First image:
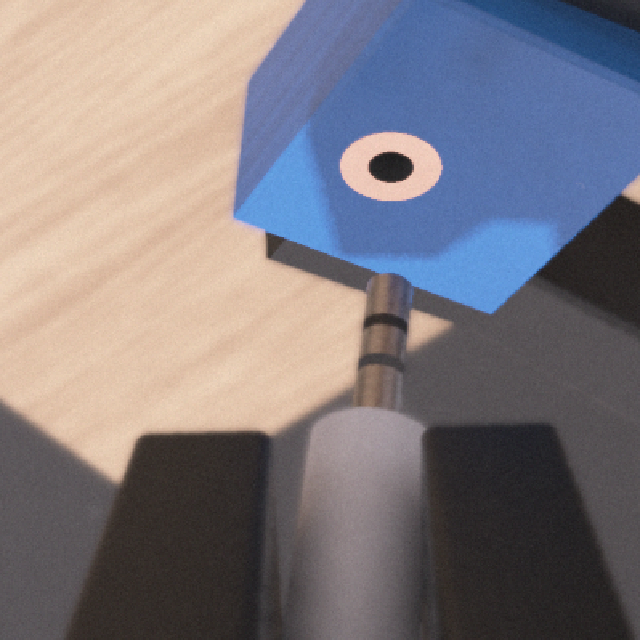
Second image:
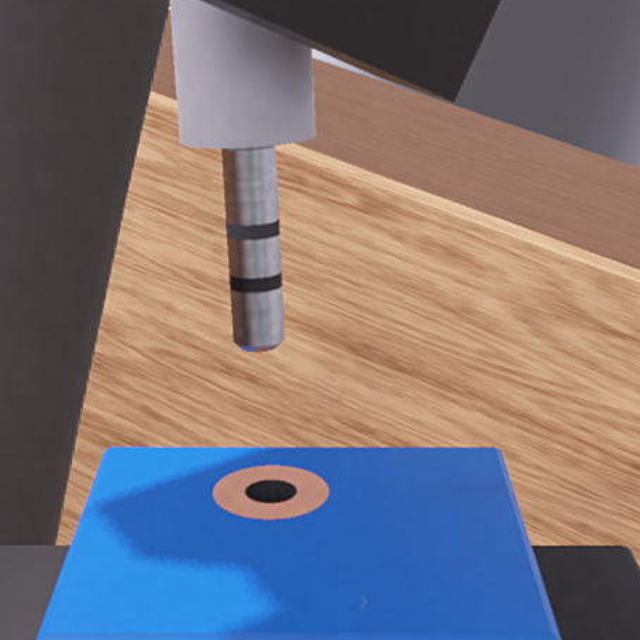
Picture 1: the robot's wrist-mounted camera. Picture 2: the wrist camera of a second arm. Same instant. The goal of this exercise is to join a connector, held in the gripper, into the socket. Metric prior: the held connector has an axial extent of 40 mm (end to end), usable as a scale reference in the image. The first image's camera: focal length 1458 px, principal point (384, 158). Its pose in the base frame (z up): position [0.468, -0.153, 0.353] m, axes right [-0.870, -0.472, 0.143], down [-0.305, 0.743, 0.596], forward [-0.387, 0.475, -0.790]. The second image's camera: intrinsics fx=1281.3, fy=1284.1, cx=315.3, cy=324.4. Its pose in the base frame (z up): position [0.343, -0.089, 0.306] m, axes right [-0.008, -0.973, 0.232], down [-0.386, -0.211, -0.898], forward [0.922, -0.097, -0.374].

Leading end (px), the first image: (390, 282)
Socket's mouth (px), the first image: (390, 167)
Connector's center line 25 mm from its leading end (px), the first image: (355, 590)
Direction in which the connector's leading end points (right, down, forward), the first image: [0.09, -0.73, 0.67]
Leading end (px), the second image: (259, 346)
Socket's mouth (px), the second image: (271, 491)
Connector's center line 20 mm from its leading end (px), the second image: (242, 42)
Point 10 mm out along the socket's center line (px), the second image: (269, 359)
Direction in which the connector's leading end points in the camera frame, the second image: [0.04, 0.96, 0.28]
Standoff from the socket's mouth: 11 mm
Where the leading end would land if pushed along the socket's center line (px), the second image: (261, 495)
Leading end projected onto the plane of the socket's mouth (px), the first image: (392, 173)

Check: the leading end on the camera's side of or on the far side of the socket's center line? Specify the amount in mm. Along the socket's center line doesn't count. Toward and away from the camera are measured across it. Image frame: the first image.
Far side, 1 mm

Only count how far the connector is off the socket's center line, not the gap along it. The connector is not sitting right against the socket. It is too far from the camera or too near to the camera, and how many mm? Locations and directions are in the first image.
Too far from the camera, by 1 mm.

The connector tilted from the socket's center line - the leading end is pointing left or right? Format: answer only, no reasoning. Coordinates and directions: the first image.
Right

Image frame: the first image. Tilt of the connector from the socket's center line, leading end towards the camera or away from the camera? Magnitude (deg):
0°

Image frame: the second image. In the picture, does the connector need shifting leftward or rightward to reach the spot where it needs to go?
It needs shifting rightward.
